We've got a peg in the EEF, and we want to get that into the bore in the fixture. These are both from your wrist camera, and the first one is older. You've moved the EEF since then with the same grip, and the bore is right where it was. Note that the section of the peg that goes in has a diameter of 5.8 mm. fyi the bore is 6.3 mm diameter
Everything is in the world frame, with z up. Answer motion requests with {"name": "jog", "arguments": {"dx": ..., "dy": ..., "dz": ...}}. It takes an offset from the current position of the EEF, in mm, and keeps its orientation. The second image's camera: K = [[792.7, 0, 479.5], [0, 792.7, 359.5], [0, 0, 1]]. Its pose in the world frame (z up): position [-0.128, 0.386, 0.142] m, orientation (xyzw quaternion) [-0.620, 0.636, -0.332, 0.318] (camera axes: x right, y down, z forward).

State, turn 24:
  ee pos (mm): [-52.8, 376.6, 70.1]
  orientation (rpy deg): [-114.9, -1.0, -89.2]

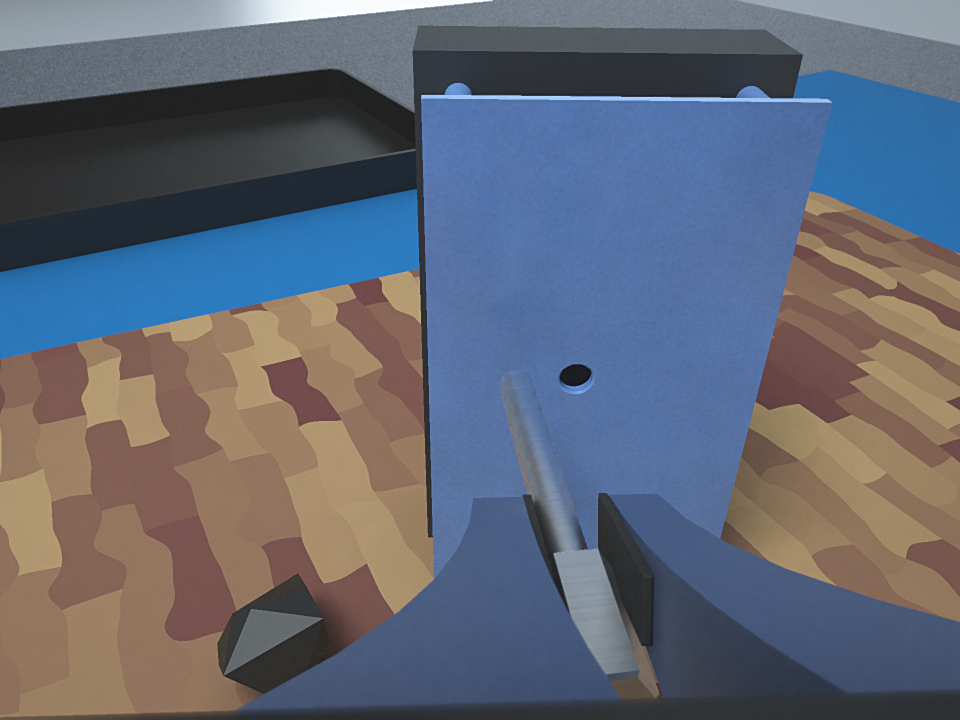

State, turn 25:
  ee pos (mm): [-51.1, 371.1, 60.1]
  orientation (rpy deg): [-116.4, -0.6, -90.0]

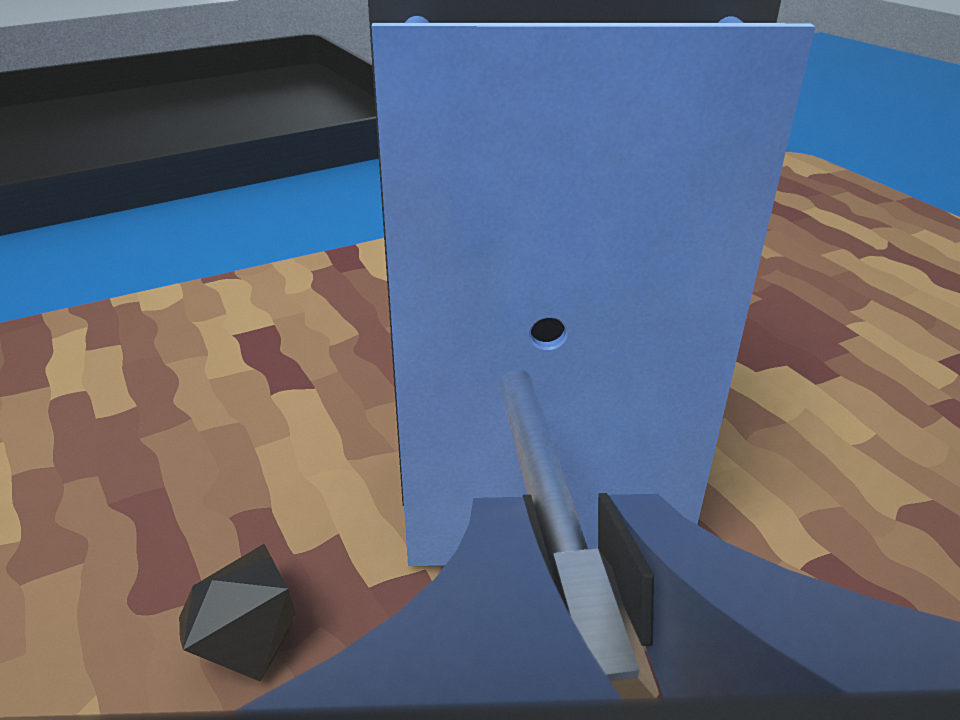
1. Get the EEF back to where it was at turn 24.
{"name": "jog", "arguments": {"dx": -1.7, "dy": 5.5, "dz": 10.0}}
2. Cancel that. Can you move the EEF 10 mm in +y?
{"name": "jog", "arguments": {"dx": 0.0, "dy": 10.0, "dz": 0.0}}
